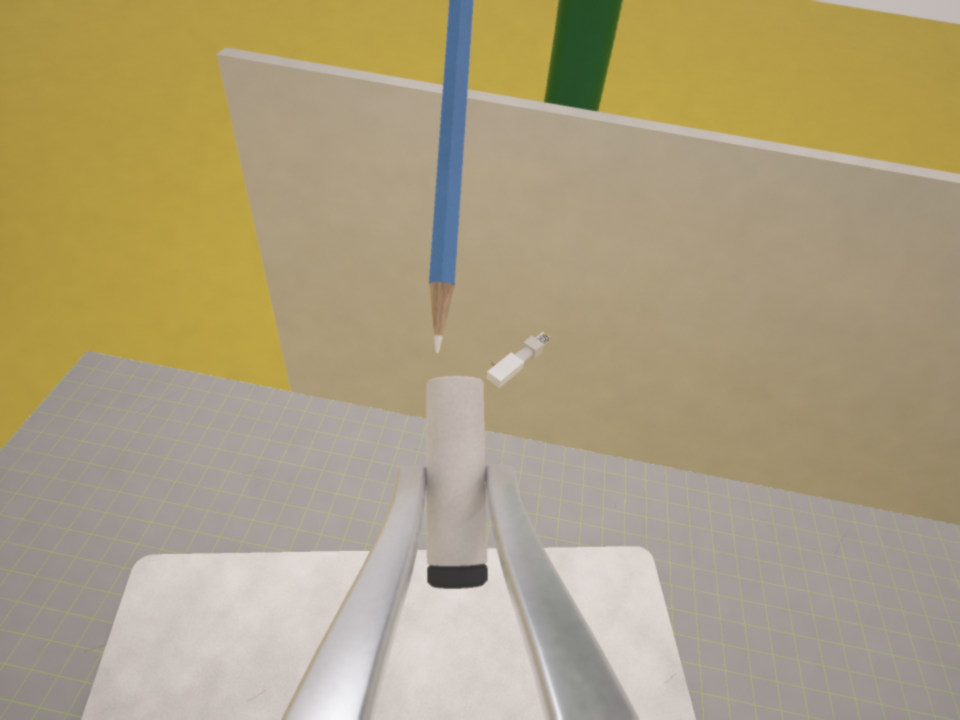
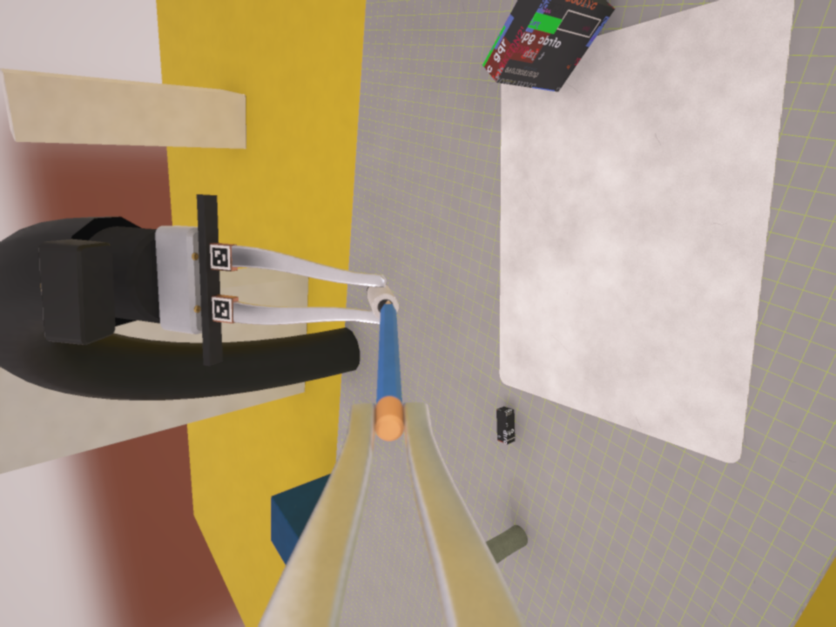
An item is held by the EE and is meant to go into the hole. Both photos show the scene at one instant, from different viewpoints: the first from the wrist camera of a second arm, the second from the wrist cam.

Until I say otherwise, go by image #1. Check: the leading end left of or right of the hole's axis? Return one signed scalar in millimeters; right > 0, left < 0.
-4.5

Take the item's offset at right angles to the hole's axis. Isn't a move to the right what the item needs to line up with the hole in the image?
Yes

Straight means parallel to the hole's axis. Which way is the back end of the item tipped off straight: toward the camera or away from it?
The back end is tipped toward the camera.

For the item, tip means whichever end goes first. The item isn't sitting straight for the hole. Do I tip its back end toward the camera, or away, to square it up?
Away

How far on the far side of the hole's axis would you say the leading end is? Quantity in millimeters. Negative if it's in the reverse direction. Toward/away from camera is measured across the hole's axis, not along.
+0.6

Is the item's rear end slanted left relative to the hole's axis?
No

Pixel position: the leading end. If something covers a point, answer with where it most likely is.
[437, 353]

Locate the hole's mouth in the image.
[454, 381]

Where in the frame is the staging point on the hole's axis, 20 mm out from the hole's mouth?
[453, 307]

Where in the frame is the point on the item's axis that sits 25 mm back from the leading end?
[443, 260]

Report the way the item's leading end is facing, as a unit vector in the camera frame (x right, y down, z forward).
[-0.06, 0.99, -0.14]

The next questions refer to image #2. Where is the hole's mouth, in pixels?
[385, 307]

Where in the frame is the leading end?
[388, 301]

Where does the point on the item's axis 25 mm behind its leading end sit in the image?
[388, 314]

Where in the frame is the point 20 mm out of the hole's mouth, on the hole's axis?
[389, 314]

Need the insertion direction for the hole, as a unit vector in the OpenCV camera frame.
[-0.16, -0.20, 0.97]

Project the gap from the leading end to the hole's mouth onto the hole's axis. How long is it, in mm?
7.7 mm

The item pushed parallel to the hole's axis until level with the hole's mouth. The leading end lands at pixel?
[386, 298]

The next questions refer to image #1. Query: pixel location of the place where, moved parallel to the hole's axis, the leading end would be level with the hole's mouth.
[437, 382]

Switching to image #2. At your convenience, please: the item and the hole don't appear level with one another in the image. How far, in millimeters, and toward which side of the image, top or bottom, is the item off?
Toward the top, 4.5 mm
